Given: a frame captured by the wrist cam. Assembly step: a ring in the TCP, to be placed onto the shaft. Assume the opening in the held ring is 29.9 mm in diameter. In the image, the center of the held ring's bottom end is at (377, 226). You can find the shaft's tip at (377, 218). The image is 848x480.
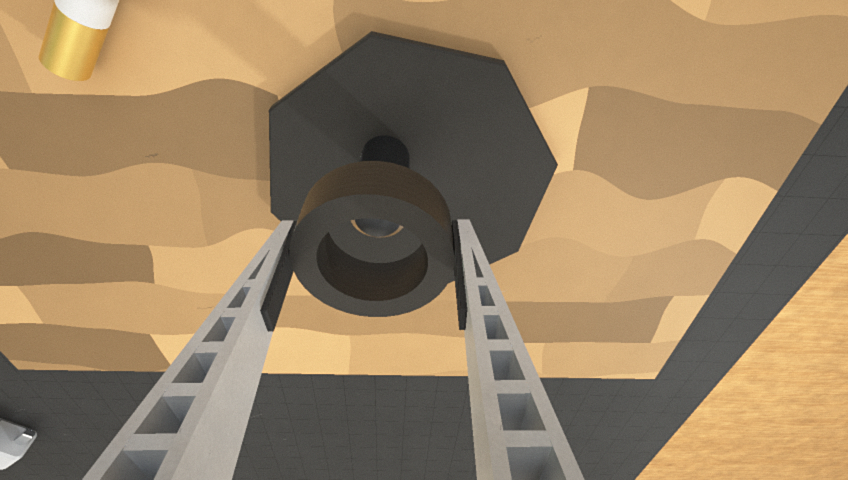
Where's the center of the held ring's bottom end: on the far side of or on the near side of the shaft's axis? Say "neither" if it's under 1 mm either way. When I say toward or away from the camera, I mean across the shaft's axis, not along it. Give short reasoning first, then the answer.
Leading end at (377, 226), shaft at (377, 218)
Gap along the axis ≈ 10.4 mm
Pushed straight on, it lands at (379, 206)
Its miss has a component of 12.6 px to the near side
Scale that way ≈ 2.54 px/mm
Offset = 12.6 / 2.54 = 5.0 mm
Final answer: near side
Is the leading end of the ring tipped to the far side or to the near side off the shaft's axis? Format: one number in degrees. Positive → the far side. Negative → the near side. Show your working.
Leading end at (377, 226)
10 mm back along its center line: (374, 247)
If it were straight, that would be at (374, 247)
The difference has a component of 0.0 px to the near side
At about 2.72 px/mm, that's 0.0 / 2.72 = 0.0 mm
Its back end leans asin(0.0 / 10) = 0° that way
Final answer: 0
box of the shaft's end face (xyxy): [354, 199, 401, 236]
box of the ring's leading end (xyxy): [302, 160, 450, 278]
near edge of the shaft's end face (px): (380, 199)
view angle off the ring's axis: 38°
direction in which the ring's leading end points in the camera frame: [-0.01, -0.63, 0.77]
